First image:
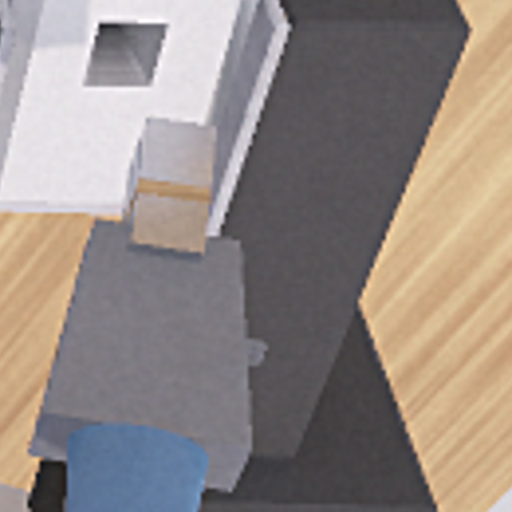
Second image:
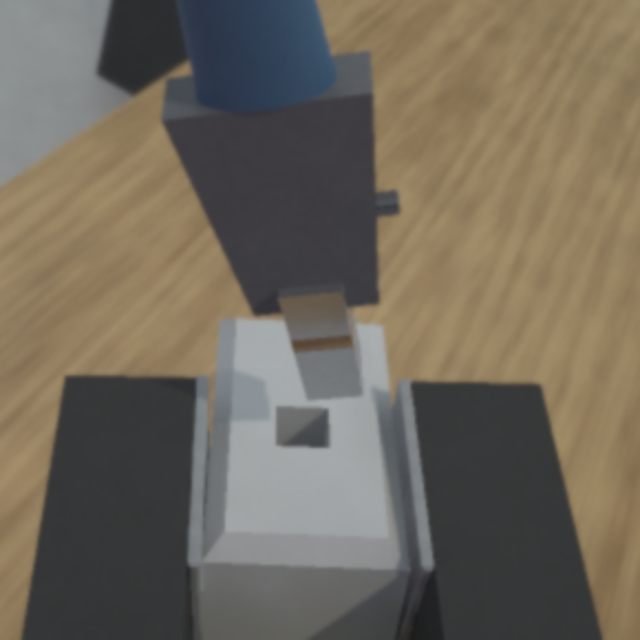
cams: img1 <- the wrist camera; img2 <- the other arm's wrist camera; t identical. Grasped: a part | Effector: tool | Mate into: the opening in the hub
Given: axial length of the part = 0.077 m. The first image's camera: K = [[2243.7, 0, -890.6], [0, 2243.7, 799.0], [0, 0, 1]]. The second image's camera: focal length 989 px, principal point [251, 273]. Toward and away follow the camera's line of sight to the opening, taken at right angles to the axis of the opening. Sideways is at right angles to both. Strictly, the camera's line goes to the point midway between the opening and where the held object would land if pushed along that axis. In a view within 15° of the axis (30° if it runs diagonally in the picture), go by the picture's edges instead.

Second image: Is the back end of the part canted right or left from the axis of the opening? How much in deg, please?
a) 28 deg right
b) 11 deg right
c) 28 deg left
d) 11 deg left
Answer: d
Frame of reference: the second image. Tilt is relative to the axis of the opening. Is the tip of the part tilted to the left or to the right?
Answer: The tip is tilted to the right.
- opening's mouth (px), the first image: [125, 55]
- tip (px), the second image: [334, 375]
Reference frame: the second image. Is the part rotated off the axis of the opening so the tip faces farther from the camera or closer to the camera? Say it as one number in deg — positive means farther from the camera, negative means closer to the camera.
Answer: +13
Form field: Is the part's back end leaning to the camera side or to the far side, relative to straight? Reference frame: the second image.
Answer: The back end leans 13° to the camera side.
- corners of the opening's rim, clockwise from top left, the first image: [98, 21], [169, 23], [150, 87], [82, 86]
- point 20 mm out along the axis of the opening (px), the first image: [187, 183]
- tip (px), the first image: [172, 146]
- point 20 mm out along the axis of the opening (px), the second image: [318, 249]
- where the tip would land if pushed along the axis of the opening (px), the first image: [144, 90]
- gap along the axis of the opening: 9.1 mm
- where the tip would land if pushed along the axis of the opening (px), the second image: [326, 449]
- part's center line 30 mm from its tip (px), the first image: [138, 442]
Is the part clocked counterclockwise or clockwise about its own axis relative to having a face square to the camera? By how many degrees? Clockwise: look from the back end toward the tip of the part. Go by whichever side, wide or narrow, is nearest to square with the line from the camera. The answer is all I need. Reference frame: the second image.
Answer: clockwise, 10 deg
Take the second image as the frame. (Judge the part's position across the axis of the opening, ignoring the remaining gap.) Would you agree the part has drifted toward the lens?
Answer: Yes
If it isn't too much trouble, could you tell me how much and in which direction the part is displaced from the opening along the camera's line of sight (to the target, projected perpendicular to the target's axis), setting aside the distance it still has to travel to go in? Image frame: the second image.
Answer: 2.4 mm toward the camera
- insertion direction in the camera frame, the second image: [-0.03, 0.77, 0.63]
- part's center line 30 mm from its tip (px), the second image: [268, 96]
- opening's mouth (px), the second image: [302, 426]
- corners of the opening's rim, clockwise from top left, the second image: [276, 405], [328, 407], [330, 448], [275, 446]
